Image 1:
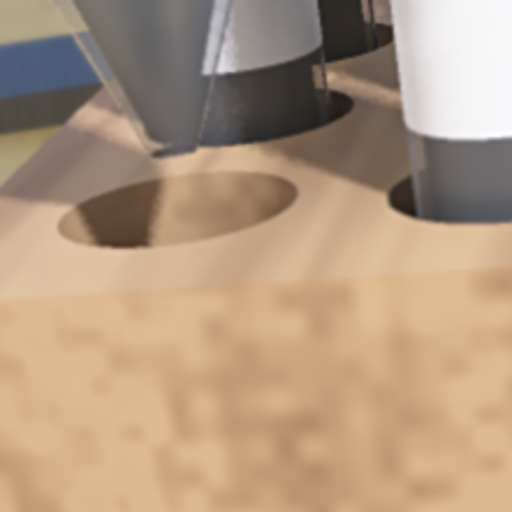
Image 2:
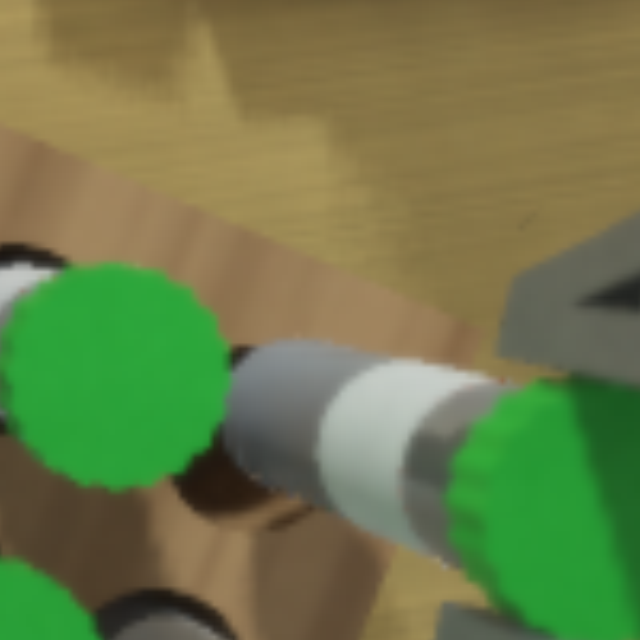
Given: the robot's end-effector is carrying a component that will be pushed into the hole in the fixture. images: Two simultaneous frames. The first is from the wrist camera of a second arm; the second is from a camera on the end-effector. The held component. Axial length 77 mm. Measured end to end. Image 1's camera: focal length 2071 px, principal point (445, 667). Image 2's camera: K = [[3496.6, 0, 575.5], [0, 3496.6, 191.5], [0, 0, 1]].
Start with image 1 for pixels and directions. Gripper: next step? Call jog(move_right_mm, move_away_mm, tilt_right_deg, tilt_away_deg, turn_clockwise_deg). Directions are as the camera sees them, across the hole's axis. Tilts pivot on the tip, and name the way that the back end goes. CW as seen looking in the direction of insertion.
jog(-0.3, 2.5, 0, 0, 0)
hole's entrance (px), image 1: (178, 208)
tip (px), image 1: (174, 151)
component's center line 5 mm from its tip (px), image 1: (156, 52)
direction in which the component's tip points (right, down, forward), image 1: [0.11, 0.87, 0.49]
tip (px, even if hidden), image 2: (265, 405)
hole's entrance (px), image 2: (255, 438)
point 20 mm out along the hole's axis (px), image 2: (320, 462)
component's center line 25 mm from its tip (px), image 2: (351, 432)
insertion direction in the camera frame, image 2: [-0.29, -0.01, 0.96]
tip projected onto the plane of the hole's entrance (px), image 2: (254, 401)
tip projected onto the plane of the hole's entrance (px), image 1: (186, 220)
